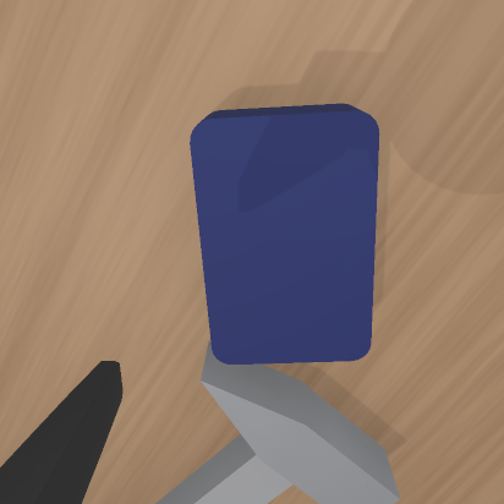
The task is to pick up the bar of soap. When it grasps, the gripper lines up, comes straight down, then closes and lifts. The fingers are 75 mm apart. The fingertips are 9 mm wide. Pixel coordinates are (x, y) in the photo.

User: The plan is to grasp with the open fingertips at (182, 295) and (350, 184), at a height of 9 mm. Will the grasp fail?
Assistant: Yes.
